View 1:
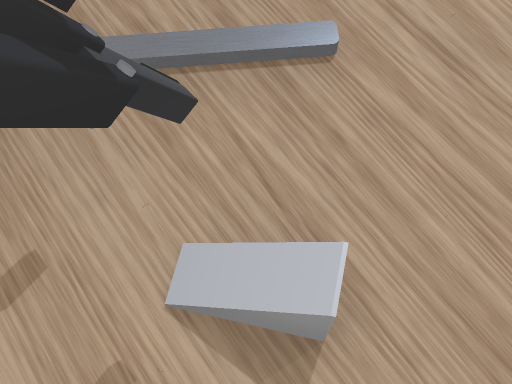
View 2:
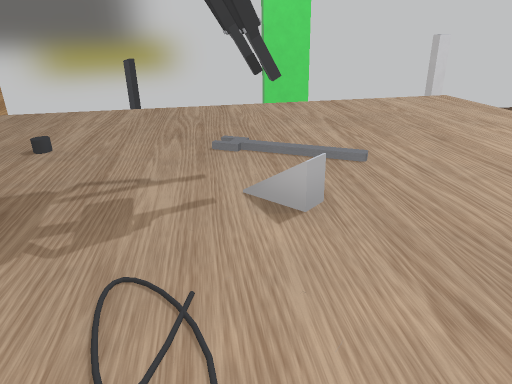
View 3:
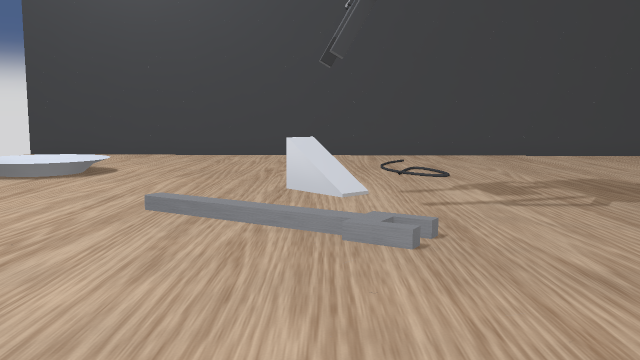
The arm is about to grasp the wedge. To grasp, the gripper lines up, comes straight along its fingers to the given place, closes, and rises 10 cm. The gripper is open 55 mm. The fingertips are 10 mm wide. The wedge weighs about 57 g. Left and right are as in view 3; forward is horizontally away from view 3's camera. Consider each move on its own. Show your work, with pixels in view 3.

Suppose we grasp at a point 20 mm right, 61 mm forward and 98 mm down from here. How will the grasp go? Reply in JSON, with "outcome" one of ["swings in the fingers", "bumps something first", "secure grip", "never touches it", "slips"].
Open fingertips: (345, 175) and (356, 182)
Their height above the table: 12 mm
Way in: clear.
The fingers overlap it by 5 mm from their tips.
They meet a corner or a slope.
That's too steep for friction to hold.
Answer: {"outcome": "slips"}

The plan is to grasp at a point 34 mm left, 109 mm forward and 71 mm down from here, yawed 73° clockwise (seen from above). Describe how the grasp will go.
Open fingertips: (266, 146) and (319, 145)
Their height above the table: 39 mm
Way in: clear.
The fingers overlap it by 14 mm from their tips.
They meet a corner or a slope.
That's too steep for friction to hold.
Answer: It slips out as the fingers close.
